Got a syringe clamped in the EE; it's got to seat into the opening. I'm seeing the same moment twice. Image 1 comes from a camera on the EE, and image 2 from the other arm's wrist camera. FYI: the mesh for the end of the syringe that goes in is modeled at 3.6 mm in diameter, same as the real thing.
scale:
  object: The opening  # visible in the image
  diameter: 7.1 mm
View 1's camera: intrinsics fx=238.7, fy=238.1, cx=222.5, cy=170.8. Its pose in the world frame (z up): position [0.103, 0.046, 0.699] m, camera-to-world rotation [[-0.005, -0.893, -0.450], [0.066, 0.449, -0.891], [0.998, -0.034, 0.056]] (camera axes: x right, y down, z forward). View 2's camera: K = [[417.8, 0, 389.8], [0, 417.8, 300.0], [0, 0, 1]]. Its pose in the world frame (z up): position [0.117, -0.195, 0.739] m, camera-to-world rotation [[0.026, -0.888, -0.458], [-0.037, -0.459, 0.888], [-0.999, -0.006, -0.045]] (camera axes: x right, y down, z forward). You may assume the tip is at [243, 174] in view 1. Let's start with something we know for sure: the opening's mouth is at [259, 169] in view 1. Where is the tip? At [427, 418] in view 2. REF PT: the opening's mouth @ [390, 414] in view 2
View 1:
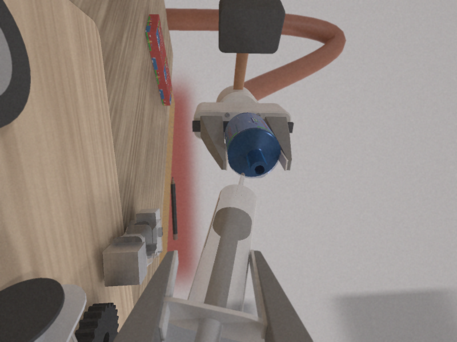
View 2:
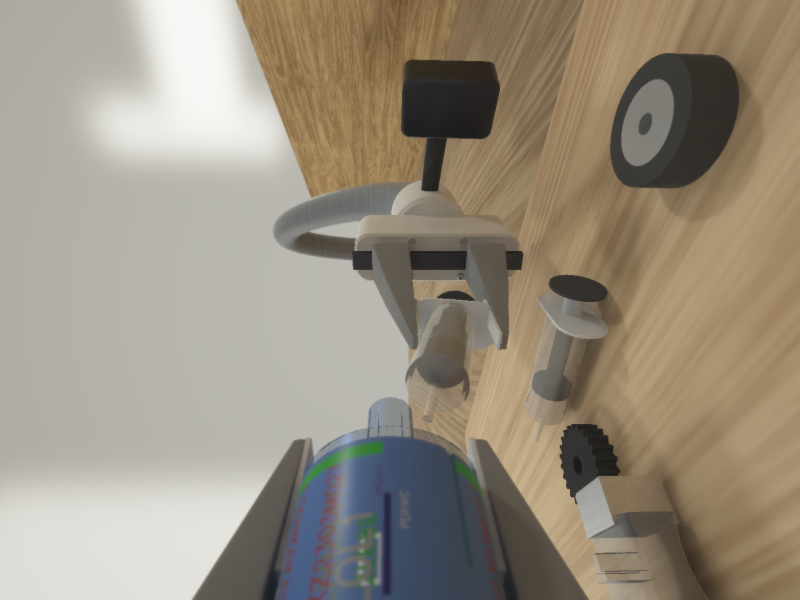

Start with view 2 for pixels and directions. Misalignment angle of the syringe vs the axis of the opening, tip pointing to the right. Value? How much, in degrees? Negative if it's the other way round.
-12
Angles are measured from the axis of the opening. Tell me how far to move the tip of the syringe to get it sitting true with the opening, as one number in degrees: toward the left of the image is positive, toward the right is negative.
-12°
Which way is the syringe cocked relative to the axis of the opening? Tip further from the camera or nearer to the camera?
nearer
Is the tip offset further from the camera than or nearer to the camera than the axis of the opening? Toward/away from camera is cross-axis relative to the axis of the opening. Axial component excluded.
further
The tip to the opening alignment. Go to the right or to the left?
left
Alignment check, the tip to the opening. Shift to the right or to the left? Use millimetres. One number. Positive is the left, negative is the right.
+11.2
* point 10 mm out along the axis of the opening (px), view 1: [262, 176]
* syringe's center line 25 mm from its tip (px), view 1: [237, 199]
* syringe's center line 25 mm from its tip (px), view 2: [437, 382]
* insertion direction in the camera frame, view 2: [0.00, 0.46, -0.89]
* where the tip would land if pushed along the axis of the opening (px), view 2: [428, 421]
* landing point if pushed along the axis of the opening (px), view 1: [242, 173]
